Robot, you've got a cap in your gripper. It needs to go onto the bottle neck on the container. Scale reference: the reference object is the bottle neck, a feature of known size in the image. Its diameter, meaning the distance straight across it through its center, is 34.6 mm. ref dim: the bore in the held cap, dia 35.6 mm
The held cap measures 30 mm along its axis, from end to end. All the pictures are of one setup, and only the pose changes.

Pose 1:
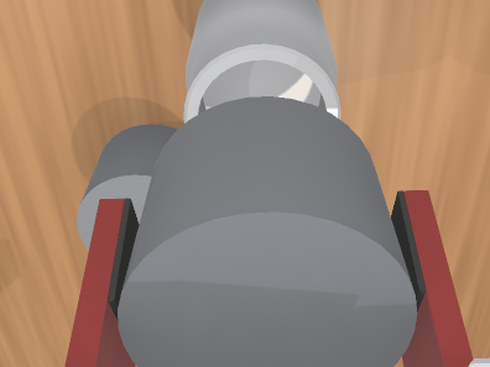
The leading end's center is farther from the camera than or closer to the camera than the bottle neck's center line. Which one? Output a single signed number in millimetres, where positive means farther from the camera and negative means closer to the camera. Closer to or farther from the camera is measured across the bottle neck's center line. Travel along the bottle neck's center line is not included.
-0.1

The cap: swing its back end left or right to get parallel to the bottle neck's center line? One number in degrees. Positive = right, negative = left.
0
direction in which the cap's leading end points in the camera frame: [-0.02, -0.59, 0.81]

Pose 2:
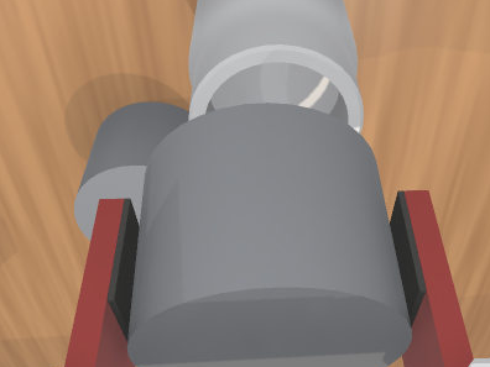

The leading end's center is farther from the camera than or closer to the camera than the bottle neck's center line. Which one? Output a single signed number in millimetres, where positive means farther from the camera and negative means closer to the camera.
-0.3

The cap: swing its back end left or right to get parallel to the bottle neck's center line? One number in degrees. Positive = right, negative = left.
-1
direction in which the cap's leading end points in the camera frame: [-0.05, -0.81, 0.59]

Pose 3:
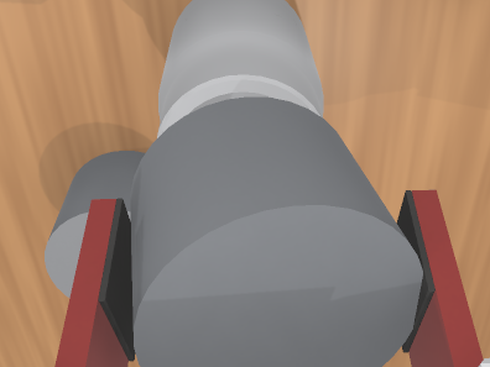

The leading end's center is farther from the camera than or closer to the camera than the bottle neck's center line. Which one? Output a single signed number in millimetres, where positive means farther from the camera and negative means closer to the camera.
-0.1

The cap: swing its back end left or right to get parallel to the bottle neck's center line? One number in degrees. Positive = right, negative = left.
-9
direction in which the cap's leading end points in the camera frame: [-0.21, -0.56, 0.80]

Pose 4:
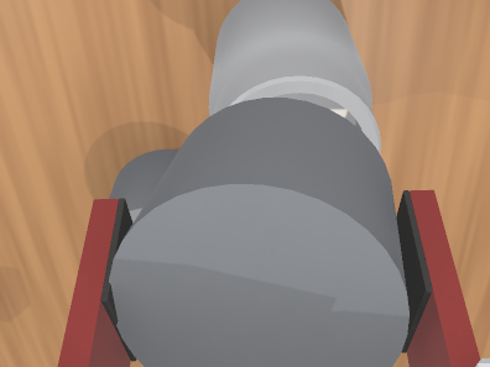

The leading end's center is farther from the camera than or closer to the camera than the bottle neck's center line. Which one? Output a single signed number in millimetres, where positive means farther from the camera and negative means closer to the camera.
-0.4

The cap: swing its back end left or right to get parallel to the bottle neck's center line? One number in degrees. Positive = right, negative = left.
8
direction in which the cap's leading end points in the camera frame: [0.12, -0.49, 0.86]

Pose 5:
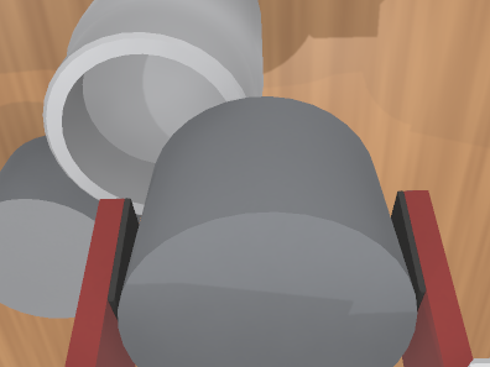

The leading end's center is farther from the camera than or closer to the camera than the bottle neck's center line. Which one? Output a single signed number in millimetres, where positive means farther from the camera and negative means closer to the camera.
9.7

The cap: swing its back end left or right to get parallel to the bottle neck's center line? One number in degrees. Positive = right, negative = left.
0
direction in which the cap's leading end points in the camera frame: [-0.03, -0.59, 0.81]

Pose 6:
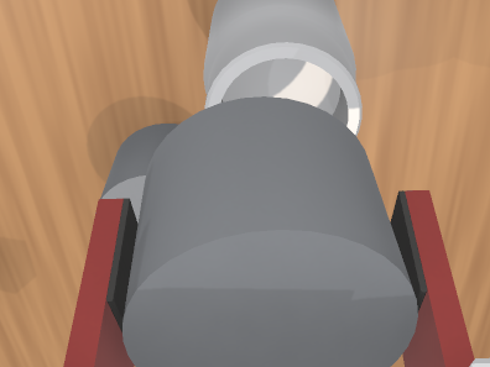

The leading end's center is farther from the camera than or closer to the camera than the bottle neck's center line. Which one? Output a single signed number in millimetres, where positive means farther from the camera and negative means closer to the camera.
-0.8

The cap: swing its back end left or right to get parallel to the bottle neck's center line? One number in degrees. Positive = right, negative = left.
-2
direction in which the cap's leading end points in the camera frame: [-0.07, -0.65, 0.76]
